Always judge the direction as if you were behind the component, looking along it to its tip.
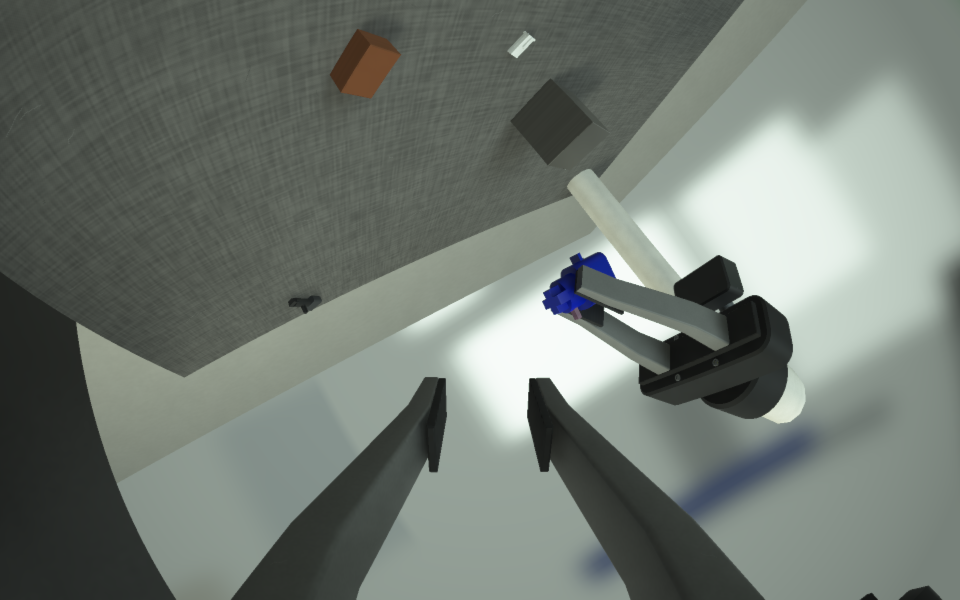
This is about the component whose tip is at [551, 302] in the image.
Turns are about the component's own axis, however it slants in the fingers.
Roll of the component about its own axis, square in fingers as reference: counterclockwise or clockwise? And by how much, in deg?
Counterclockwise, 12 degrees
